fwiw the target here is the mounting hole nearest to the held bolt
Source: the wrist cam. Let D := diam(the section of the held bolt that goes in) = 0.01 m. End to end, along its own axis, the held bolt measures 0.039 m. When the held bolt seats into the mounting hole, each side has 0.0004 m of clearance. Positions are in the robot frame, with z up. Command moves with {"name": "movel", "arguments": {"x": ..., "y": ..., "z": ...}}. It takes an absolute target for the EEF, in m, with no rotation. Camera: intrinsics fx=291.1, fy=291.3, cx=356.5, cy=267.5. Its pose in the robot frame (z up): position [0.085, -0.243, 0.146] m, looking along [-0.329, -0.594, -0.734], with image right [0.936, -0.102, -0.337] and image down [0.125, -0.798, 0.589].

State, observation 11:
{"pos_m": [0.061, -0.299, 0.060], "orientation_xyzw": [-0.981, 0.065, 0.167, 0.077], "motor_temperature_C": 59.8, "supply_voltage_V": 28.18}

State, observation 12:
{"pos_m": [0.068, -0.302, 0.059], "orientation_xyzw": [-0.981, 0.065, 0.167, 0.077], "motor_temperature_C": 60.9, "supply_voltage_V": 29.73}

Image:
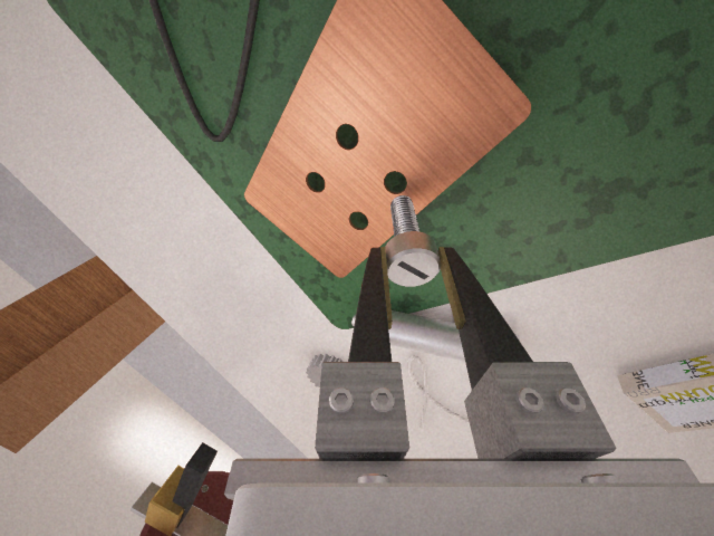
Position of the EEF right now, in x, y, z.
[0.068, -0.302, 0.059]
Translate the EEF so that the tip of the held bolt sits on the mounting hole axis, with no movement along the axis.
{"name": "movel", "arguments": {"x": 0.063, "y": -0.296, "z": 0.059}}
